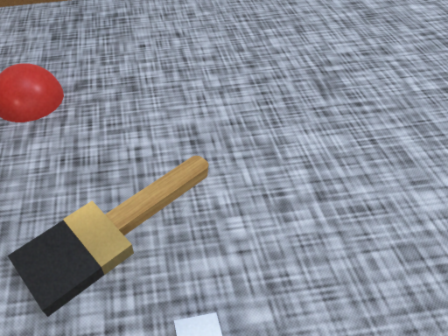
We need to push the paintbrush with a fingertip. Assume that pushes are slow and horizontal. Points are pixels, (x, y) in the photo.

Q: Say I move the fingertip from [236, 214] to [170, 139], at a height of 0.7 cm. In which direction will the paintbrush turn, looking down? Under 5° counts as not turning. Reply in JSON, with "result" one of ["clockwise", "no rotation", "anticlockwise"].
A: {"result": "anticlockwise"}
